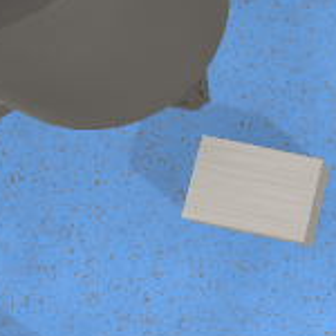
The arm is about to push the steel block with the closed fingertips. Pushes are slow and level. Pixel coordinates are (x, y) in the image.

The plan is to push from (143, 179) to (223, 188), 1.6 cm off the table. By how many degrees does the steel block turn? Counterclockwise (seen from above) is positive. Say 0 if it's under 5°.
0
